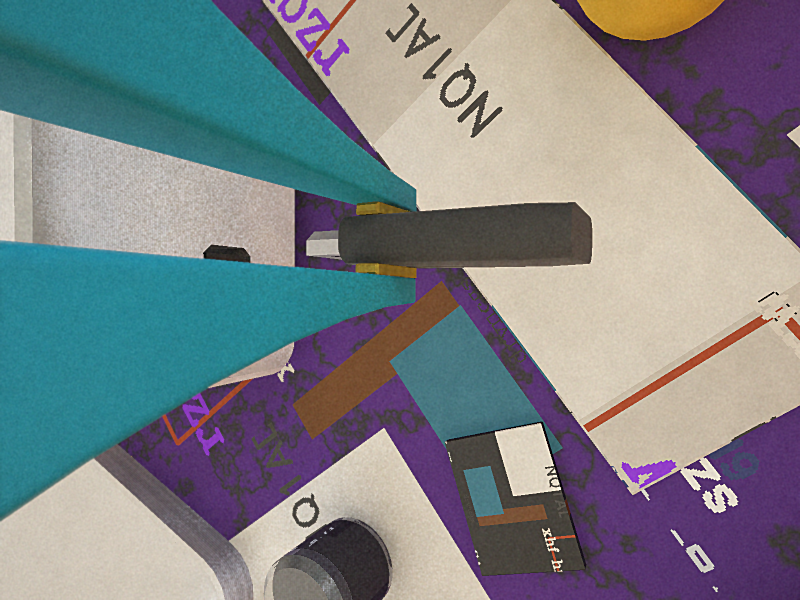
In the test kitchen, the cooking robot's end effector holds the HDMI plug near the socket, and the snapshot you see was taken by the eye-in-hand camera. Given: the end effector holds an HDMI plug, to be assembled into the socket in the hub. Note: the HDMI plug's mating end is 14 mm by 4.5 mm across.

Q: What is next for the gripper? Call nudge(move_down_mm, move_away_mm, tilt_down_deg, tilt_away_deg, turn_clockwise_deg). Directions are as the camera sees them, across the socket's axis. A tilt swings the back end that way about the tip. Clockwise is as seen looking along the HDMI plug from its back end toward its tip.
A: nudge(1.3, 4.6, 0, 2, -1)
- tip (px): [328, 246]
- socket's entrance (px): [228, 256]
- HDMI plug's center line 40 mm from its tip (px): [539, 237]
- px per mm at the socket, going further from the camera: 3.3
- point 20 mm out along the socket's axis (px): [298, 254]
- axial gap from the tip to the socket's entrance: 30.8 mm
